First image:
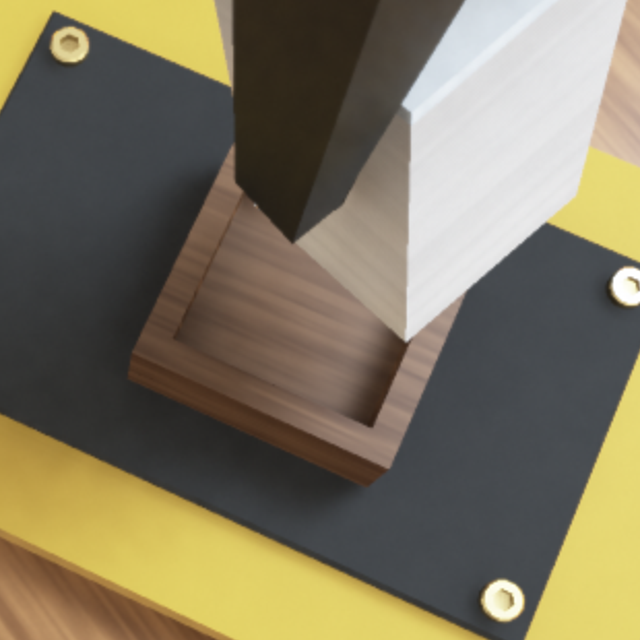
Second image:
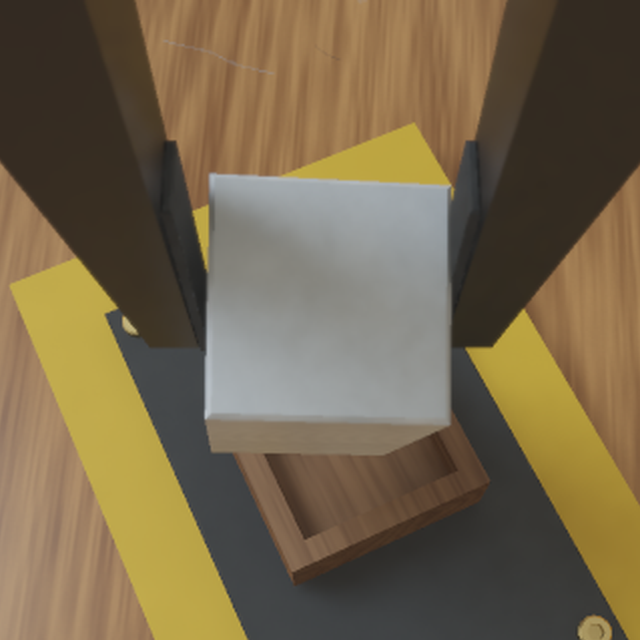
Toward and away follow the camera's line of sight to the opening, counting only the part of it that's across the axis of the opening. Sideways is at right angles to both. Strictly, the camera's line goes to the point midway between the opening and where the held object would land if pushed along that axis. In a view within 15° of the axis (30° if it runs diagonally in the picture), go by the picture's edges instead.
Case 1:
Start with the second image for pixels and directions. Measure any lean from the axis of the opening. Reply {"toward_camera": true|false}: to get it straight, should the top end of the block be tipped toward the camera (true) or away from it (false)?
{"toward_camera": false}

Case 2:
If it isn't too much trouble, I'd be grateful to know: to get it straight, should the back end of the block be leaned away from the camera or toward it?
Away

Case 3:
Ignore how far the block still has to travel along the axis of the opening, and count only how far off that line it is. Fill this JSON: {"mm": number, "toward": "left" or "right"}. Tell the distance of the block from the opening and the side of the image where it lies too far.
{"mm": 8, "toward": "left"}

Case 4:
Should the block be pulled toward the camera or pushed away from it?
pulled

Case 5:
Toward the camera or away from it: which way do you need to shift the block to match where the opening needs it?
Toward

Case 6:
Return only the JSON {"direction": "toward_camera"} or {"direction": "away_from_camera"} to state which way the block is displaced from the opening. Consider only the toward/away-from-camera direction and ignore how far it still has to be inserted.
{"direction": "away_from_camera"}

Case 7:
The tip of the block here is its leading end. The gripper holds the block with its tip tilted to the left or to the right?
The tip is tilted to the left.

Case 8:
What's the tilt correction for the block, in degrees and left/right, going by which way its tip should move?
6° right

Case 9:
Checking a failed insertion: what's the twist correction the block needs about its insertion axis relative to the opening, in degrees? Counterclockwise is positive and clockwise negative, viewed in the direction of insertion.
25°
